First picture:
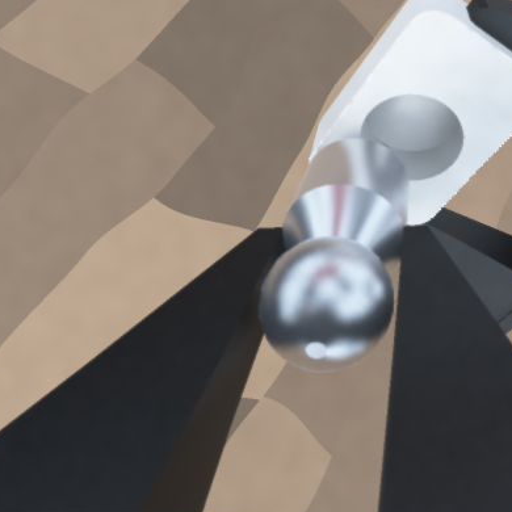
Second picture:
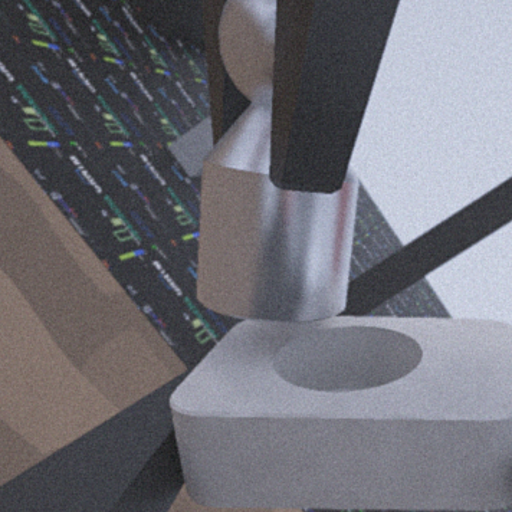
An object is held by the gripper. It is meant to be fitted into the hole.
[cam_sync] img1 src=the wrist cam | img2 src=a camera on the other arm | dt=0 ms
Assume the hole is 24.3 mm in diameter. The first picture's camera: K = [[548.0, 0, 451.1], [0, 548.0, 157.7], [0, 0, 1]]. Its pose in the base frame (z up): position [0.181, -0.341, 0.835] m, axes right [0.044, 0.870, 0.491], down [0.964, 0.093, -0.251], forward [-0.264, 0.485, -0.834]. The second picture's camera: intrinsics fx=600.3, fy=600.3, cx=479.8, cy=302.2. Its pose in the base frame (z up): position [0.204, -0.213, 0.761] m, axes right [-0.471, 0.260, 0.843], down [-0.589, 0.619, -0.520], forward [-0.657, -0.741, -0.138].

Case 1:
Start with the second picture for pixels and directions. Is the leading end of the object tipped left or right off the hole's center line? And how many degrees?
10 degrees left
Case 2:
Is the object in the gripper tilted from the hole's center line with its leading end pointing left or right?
Left
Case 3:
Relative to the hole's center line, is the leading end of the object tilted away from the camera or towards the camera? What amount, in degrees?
4 degrees towards
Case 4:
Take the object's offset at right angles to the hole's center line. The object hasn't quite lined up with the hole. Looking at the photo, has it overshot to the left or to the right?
It has overshot to the left.
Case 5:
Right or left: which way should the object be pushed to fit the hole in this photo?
It should be pushed to the right.
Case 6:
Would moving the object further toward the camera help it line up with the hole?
Yes
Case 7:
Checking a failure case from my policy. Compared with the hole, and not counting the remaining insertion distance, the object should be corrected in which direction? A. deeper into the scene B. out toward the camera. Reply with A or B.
B
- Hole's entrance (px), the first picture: (412, 139)
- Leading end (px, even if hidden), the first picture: (357, 184)
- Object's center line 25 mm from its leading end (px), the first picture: (342, 246)
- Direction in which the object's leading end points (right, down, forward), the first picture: [-0.04, -0.42, 0.91]
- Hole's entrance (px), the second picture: (349, 355)
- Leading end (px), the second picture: (273, 301)
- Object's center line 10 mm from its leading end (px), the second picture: (278, 244)
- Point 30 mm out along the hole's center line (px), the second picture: (338, 173)
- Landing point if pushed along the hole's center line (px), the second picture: (277, 339)
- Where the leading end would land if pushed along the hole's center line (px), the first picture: (360, 166)
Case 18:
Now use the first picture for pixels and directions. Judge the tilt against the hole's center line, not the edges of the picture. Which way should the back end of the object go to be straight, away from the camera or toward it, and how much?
Away from the camera, 10 degrees.
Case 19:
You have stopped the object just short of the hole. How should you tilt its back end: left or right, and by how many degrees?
Right, 2°
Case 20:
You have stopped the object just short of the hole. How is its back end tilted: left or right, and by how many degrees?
Left, 2°
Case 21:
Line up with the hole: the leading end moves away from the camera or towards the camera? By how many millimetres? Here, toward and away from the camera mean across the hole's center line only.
9 mm towards
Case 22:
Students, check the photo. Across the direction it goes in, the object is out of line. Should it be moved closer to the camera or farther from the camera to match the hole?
Closer
